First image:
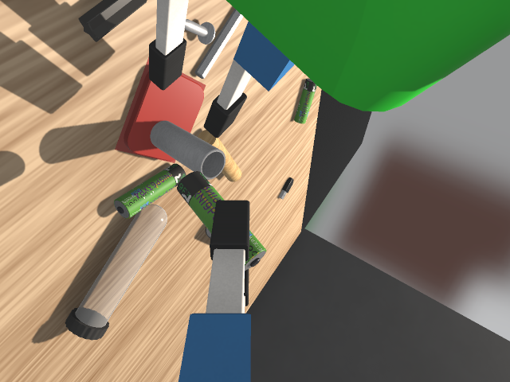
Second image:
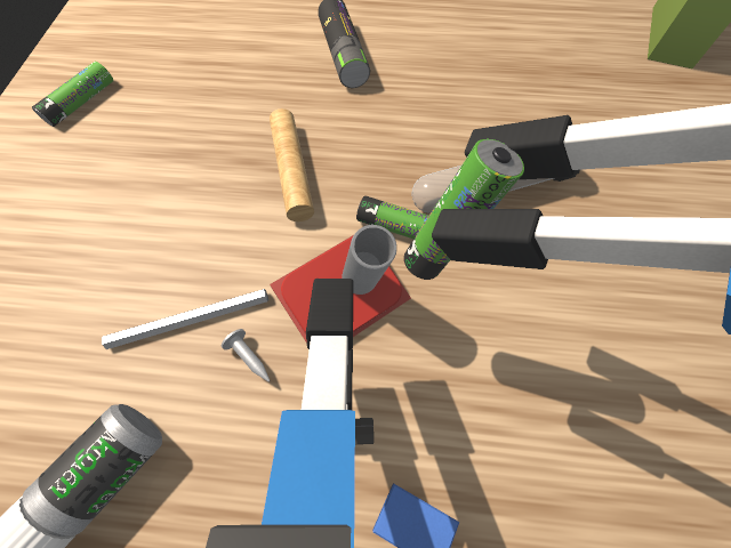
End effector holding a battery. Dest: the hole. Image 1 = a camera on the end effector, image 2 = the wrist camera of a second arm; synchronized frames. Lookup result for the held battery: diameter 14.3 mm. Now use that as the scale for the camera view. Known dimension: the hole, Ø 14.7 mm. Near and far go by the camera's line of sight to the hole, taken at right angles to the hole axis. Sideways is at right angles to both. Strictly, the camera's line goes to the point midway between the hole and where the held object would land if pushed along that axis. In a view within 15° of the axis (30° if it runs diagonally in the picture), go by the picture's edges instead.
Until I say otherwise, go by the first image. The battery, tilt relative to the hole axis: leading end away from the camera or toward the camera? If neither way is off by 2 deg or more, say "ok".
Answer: Toward
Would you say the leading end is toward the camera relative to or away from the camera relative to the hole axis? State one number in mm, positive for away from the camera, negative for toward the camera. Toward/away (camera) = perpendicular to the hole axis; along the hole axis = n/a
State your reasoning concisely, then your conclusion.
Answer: The first image: leading end at [189, 181], hole at [213, 164]
The second image: leading end at [421, 263], hole at [374, 246]
Let g be the gap along the axis, d the offset away from the first image's camera, and s the offset downward in the first image
s ≈ 13.5 mm
In the first image it looks -5.7 mm out along the axis: 0.73 g + 0.68 d - 0.04 s = -5.7
In the second image it looks 18.1 mm across the axis (right is positive): -0.68 d + 0.73 s = 18.1
Solving: g = 4.2 mm, d = -12.1 mm
Answer: -12.1
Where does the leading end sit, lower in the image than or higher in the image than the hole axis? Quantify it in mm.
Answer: Lower, 13.5 mm
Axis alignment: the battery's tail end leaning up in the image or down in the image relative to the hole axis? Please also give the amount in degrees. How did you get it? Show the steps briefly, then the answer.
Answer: Leading end at [189, 181]
50 mm back along its center line: [254, 261]
If it were straight, that would be at [263, 233]
The difference has a component of 31.2 px down in the image
At about 2.43 px/mm, that's 31.2 / 2.43 = 12.8 mm
Its tail end leans asin(12.8 / 50) = 15° that way, so its leading end points up in the image
Answer: Down, 15 deg
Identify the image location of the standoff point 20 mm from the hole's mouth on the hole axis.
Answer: [239, 180]
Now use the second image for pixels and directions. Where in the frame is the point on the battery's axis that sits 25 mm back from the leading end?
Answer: [454, 219]
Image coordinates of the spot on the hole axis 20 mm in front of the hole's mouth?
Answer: [383, 226]
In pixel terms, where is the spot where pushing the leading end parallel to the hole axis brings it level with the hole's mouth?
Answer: [419, 266]
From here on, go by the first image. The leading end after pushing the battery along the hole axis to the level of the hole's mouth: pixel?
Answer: [184, 178]
